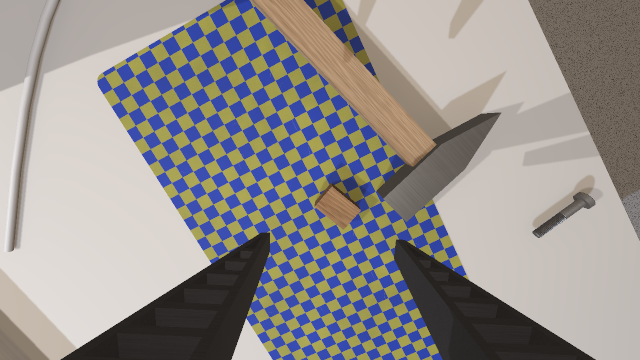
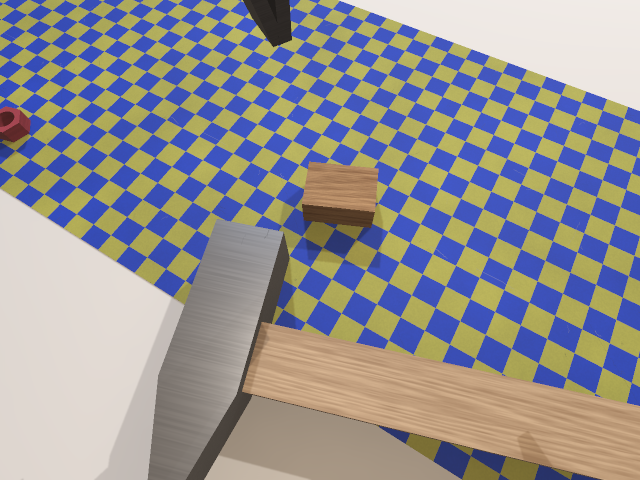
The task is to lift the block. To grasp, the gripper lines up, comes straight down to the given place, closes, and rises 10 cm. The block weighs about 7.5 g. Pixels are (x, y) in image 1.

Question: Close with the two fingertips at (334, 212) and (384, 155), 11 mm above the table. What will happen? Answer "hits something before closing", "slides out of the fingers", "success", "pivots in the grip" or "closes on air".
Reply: hits something before closing
